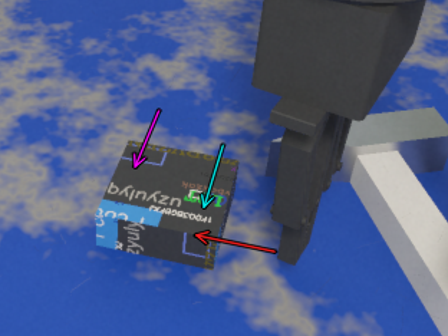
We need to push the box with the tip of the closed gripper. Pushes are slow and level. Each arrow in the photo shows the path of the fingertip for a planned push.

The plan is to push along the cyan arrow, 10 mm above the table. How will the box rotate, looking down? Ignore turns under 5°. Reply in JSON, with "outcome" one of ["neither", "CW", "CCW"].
{"outcome": "CW"}
